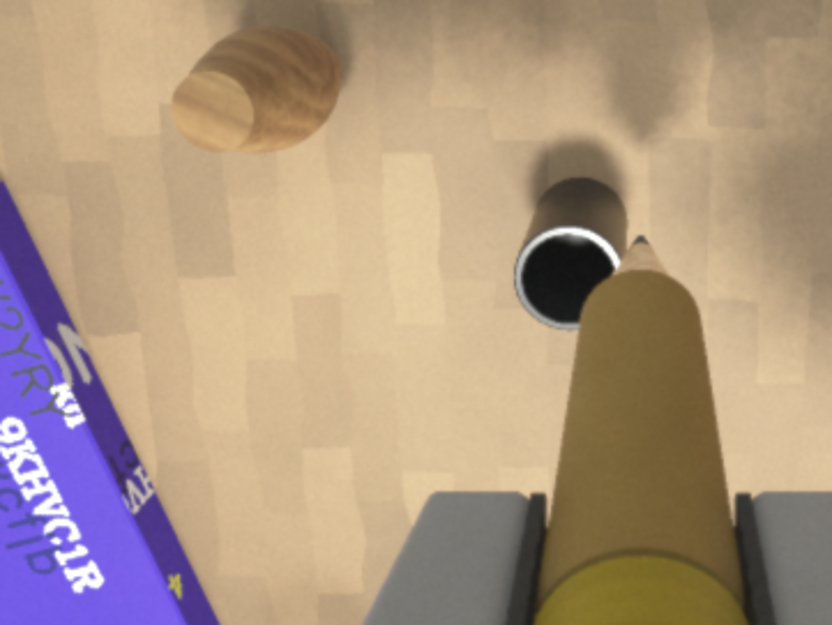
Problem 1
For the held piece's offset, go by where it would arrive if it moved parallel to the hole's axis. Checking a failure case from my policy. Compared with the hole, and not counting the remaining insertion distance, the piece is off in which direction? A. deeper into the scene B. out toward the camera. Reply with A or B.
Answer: B

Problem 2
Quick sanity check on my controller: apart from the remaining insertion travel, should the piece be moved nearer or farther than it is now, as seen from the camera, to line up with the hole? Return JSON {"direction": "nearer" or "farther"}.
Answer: {"direction": "farther"}

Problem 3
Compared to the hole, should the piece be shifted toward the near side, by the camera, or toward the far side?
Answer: Toward the far side, 8.6 mm.

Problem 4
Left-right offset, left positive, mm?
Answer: -10.9 mm
